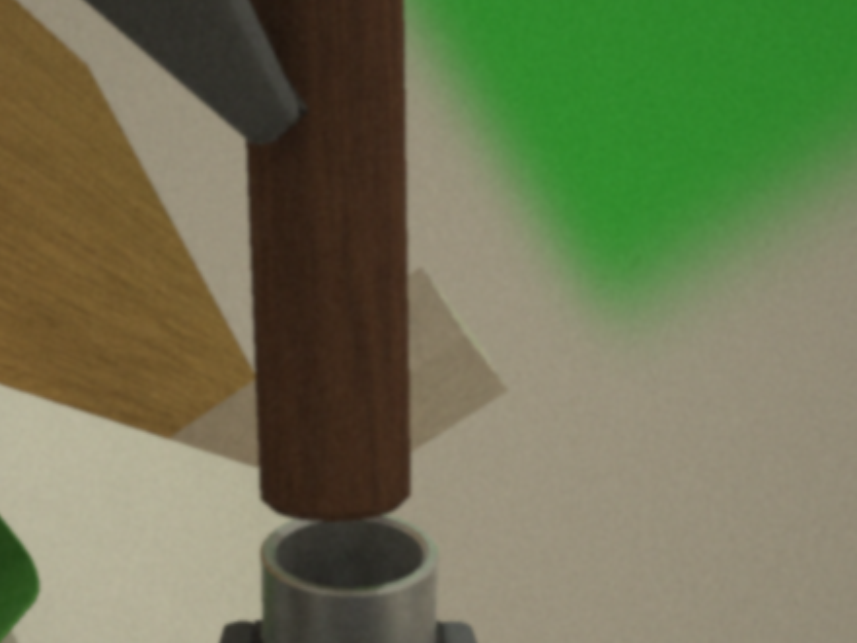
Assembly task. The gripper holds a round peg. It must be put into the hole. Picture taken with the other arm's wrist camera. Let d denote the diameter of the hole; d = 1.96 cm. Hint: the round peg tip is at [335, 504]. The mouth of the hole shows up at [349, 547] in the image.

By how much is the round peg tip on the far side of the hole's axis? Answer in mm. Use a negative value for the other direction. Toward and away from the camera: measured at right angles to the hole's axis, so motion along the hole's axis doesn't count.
-3

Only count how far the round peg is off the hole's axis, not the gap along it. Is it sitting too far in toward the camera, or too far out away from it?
Too far in toward the camera

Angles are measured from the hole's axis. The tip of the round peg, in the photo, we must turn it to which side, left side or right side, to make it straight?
left

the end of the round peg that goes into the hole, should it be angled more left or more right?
left

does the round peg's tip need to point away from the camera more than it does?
yes

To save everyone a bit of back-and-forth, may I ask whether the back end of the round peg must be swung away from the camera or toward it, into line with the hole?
Toward
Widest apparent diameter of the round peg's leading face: 128 px
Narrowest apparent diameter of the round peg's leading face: 31 px
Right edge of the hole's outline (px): [423, 548]
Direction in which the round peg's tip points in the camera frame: [0.03, 0.99, 0.16]
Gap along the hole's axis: 8 mm
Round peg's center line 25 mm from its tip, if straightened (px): [336, 311]
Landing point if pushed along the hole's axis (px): [335, 558]
